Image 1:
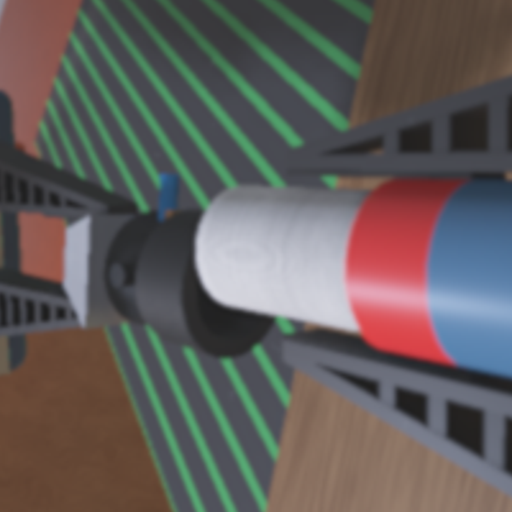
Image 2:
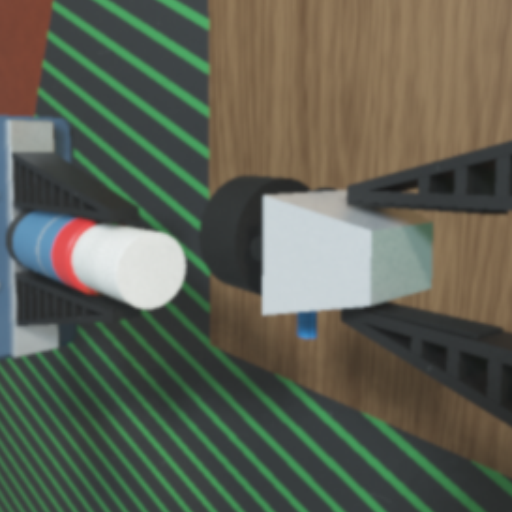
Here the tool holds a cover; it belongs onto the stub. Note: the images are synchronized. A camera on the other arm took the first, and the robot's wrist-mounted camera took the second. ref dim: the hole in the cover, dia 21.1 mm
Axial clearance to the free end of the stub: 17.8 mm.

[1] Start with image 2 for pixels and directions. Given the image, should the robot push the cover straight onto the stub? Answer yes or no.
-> No. Shift the cover 14 mm toward the bottom of the picture and 13 mm nearer to the camera. Then slide it straight on.
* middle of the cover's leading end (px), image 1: (237, 286)
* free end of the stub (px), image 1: (241, 245)
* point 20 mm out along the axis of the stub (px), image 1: (164, 236)
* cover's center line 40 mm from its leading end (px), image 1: (119, 259)
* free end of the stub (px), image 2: (152, 270)
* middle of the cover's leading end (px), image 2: (245, 230)
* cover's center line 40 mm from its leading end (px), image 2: (369, 254)
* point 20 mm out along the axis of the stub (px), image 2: (194, 282)
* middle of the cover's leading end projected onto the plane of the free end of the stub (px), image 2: (206, 225)
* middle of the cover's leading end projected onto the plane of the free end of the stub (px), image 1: (307, 298)
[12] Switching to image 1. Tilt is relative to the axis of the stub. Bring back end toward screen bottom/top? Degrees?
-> Toward screen bottom, 2°
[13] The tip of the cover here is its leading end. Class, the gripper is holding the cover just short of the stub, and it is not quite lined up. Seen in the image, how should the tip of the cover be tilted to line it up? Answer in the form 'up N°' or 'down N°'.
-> up 2°
